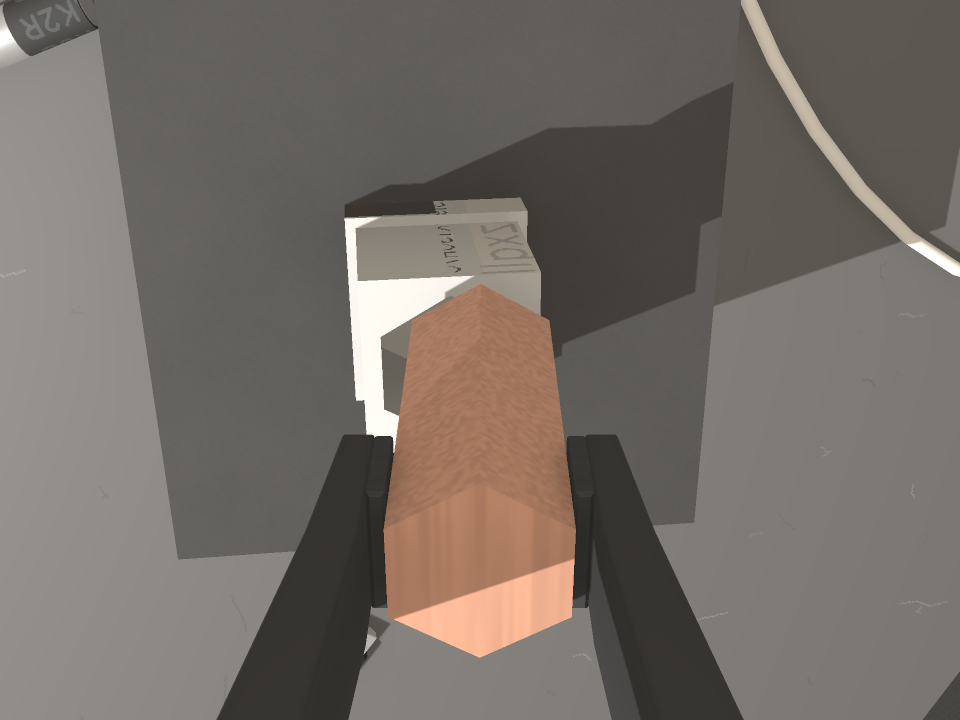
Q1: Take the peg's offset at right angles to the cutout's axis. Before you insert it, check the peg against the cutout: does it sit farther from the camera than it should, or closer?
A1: Closer
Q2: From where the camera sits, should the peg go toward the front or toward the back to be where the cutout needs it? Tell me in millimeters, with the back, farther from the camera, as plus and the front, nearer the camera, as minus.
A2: +4.8 mm
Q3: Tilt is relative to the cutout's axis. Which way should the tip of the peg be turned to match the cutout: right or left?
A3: Left
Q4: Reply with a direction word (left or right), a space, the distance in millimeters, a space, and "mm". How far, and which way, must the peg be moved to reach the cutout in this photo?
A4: left 5.5 mm
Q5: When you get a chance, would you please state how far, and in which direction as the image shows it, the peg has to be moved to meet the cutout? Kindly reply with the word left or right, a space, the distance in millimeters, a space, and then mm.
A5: left 5.5 mm
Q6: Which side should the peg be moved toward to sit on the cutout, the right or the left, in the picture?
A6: left
